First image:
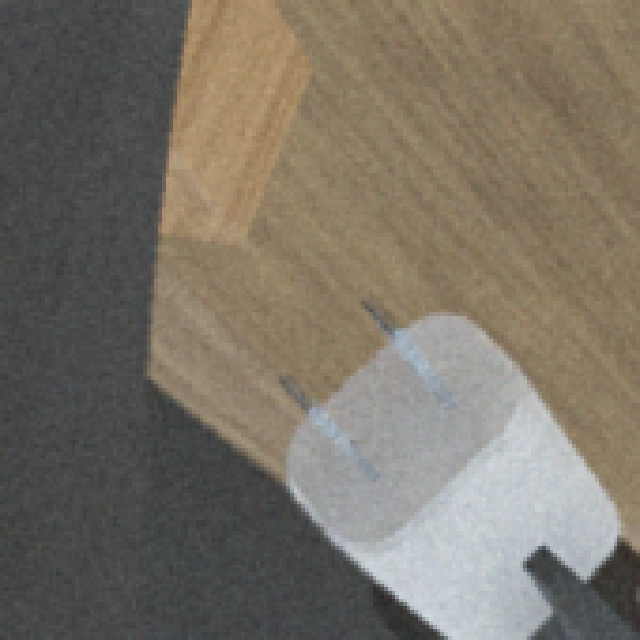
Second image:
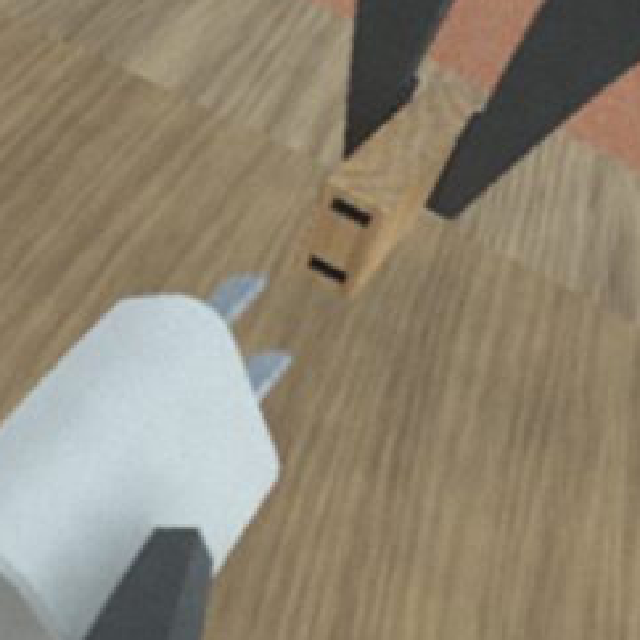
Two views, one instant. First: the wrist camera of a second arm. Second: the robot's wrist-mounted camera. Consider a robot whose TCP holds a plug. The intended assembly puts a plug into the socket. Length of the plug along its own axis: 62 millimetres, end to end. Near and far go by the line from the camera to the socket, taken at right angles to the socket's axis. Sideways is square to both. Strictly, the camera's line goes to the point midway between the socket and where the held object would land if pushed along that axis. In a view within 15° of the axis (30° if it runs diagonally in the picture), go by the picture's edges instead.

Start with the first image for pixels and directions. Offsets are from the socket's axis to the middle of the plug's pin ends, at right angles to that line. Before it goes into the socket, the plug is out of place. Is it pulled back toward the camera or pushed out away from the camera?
Pulled back
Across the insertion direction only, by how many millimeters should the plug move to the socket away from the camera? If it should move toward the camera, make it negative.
+2.8 mm
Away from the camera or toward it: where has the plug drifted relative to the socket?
Toward it
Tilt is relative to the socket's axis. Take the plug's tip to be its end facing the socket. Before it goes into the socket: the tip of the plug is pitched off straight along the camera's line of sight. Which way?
Toward the lens
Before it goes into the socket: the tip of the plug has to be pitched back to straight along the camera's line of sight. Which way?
Away from the lens
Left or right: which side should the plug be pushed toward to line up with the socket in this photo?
right
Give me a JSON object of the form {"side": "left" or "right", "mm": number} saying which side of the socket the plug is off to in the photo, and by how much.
{"side": "left", "mm": 4.0}
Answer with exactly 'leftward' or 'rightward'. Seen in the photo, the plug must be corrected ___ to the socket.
rightward
